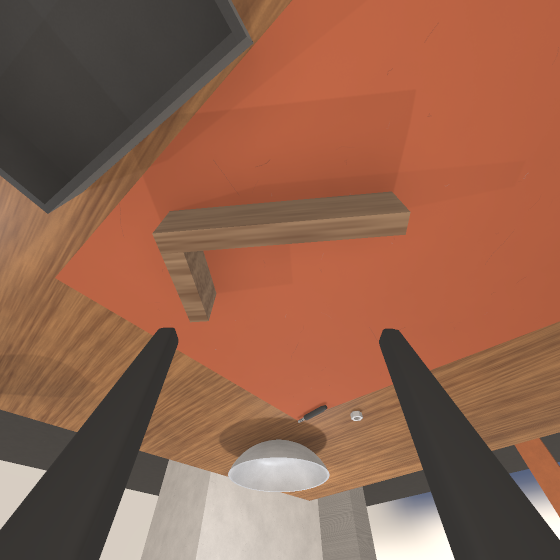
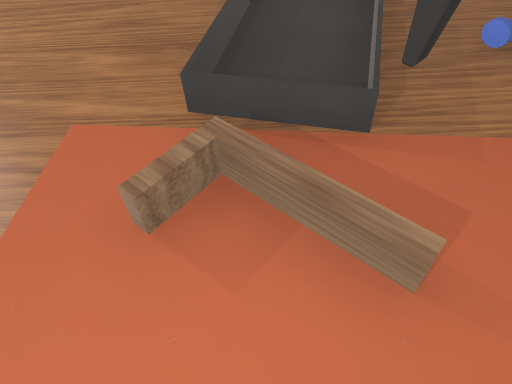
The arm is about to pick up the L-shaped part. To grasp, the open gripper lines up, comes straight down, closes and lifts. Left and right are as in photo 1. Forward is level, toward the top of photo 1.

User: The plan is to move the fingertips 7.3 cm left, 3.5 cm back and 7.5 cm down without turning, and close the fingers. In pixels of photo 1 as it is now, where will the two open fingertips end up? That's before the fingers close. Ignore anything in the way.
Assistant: [109, 279] and [218, 280]

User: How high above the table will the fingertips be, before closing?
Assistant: 3.6 cm

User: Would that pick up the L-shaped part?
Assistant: No.

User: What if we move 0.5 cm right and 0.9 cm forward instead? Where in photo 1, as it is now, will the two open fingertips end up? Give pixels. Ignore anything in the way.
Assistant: [184, 314] and [402, 315]

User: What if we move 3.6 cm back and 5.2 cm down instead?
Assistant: [219, 305] and [339, 306]
